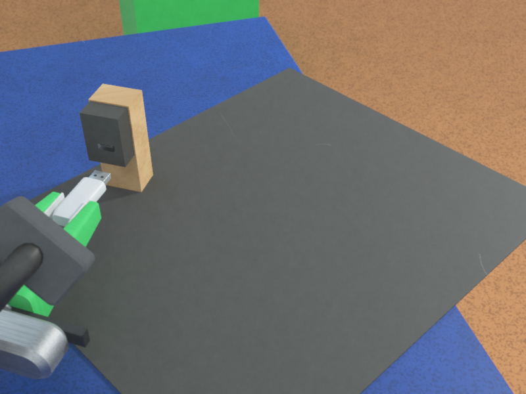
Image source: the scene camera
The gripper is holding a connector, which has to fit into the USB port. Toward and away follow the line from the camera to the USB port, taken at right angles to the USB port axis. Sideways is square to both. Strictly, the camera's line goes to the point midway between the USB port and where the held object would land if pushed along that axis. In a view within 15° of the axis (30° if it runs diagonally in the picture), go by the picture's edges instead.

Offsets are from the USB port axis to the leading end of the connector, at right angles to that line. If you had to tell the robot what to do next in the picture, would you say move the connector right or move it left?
I'd say move it left.
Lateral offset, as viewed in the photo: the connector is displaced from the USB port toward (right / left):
Right
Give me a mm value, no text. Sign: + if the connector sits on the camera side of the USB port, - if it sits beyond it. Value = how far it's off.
-12.9
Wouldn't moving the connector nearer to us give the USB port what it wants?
Yes
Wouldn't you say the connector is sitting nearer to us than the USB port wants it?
No
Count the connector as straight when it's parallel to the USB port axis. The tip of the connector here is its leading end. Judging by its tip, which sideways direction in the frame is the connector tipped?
Right
